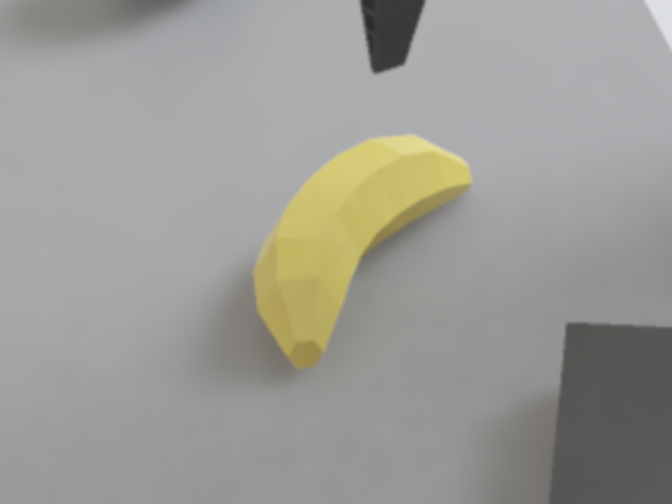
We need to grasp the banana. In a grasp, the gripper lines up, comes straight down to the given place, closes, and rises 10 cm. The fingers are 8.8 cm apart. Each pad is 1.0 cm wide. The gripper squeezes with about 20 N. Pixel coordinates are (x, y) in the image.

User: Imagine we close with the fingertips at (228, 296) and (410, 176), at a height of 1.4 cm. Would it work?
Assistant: No.
